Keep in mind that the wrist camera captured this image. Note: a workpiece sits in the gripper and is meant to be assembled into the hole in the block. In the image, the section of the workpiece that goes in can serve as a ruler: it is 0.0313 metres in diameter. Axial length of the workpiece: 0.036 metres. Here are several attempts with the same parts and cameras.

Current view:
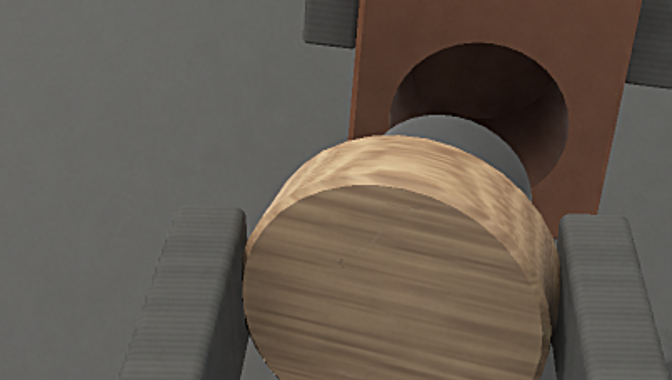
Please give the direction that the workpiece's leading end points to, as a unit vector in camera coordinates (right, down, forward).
[0.22, -0.49, 0.84]
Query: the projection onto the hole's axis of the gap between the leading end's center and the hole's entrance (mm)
24.3 mm

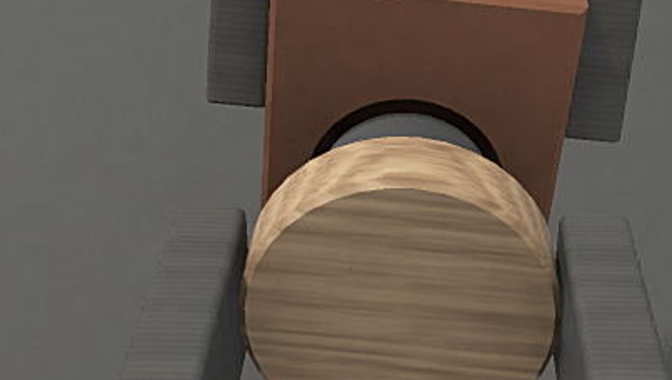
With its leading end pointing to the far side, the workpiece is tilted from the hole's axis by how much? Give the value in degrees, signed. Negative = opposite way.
0.0
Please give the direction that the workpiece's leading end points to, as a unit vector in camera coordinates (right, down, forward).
[-0.01, -0.51, 0.86]
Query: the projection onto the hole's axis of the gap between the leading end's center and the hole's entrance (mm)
0.2 mm
